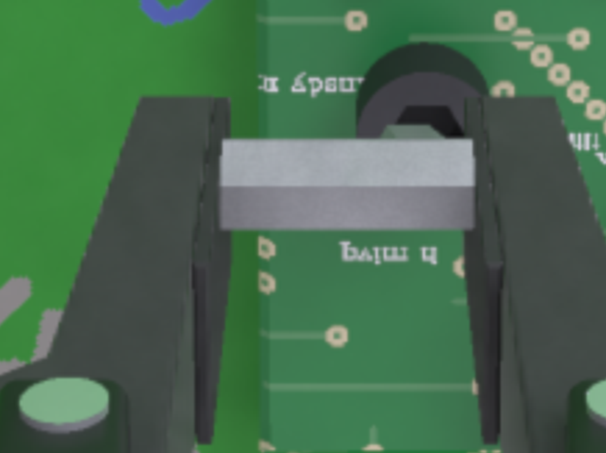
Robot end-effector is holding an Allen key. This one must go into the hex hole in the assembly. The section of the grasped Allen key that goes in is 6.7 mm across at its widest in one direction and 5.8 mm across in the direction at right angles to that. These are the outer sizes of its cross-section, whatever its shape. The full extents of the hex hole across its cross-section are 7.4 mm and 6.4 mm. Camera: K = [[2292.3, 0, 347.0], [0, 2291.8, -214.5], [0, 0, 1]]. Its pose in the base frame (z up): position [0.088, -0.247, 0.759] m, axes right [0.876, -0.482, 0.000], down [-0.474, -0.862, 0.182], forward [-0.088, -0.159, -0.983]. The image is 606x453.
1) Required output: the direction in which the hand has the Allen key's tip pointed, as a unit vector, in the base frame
[-0.14, -0.26, -0.95]

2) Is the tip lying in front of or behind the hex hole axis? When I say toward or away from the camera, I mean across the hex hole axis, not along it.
in front

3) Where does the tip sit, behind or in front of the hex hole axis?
in front

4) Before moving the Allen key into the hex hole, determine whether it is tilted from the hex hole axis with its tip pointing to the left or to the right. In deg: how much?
1° left

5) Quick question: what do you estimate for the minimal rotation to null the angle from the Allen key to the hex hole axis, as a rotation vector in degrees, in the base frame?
[15, -8, 0]

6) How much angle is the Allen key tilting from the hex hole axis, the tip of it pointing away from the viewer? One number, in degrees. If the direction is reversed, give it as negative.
17

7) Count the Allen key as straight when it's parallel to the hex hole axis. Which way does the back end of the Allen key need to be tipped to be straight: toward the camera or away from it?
The back end needs to be tipped away from the camera.

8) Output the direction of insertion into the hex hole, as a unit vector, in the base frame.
[0.00, 0.00, -1.00]
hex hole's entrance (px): [426, 139]
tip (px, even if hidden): [407, 159]
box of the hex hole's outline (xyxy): [387, 105, 465, 174]
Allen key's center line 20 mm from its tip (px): [414, 170]
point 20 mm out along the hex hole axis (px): [435, 223]
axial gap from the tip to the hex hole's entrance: 10.6 mm
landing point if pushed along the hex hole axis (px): [404, 118]
